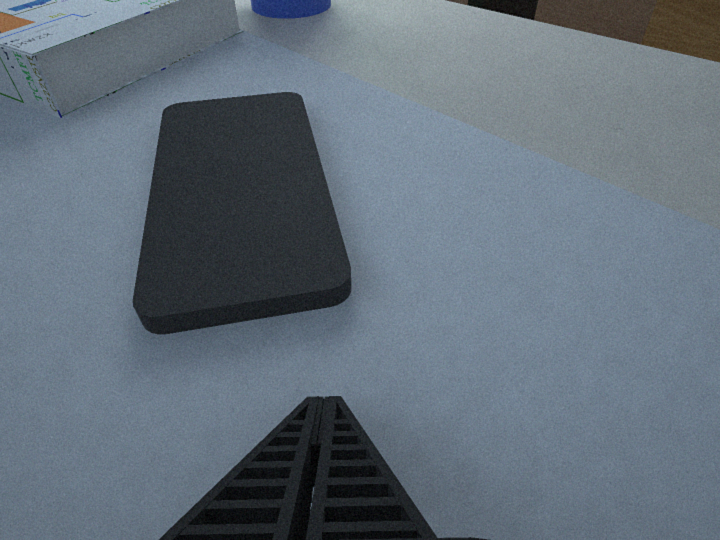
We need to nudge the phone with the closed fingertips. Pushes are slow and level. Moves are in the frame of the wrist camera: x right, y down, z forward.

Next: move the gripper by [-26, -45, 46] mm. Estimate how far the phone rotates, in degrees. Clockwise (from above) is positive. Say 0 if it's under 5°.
0

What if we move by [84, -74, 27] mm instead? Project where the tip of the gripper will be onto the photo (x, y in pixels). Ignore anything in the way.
[582, 170]

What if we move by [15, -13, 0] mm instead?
[377, 368]
